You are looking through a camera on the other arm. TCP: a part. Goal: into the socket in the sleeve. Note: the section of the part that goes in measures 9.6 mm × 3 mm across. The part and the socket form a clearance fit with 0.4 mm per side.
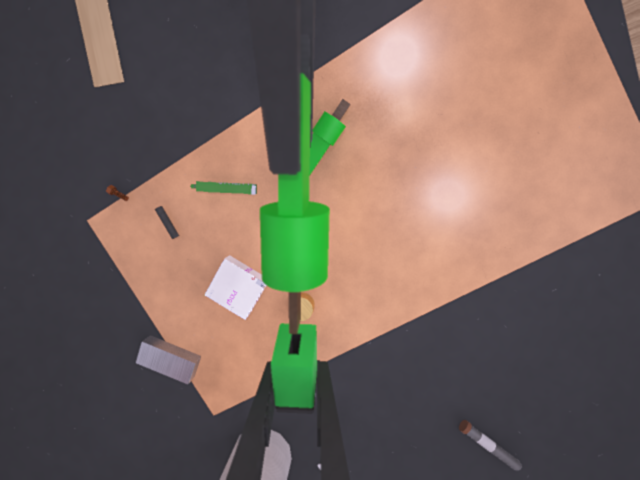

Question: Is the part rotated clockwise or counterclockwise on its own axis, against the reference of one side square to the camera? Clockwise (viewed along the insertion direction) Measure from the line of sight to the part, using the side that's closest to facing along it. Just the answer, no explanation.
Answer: Clockwise
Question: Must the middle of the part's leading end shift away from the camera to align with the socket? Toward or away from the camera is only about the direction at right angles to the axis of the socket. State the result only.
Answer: No
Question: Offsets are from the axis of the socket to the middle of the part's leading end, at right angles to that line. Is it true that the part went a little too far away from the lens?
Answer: Yes
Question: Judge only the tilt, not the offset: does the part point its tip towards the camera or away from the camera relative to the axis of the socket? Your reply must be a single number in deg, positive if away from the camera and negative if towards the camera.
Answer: -11.7
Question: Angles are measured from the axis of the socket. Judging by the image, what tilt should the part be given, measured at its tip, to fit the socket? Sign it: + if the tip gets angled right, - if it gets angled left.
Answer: 2.7°
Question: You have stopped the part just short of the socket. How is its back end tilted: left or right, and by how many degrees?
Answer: Right, 2.7°
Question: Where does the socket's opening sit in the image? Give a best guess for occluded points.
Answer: (295, 343)
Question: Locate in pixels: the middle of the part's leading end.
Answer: (295, 327)
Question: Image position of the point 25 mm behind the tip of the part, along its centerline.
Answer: (295, 260)
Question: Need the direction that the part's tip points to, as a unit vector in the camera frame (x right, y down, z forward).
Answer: [-0.02, 0.95, 0.30]
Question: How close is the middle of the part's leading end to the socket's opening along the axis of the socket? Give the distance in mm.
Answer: 6.4 mm
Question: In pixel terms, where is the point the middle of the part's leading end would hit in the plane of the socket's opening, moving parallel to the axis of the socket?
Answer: (295, 340)
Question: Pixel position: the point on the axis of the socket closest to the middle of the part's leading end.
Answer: (294, 330)
